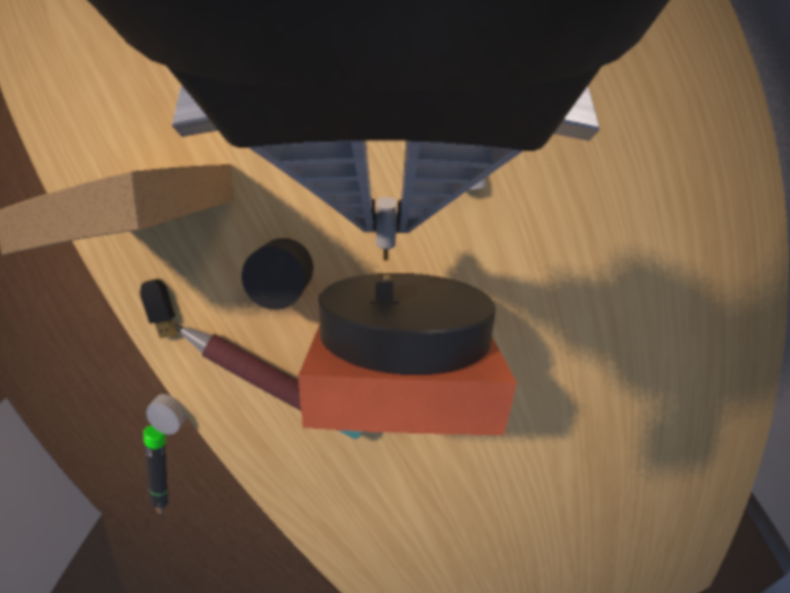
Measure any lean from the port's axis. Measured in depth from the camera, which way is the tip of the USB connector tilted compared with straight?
Away from the camera
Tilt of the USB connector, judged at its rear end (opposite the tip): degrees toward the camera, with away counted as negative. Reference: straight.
18°
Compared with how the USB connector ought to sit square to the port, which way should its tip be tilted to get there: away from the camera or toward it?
Toward it
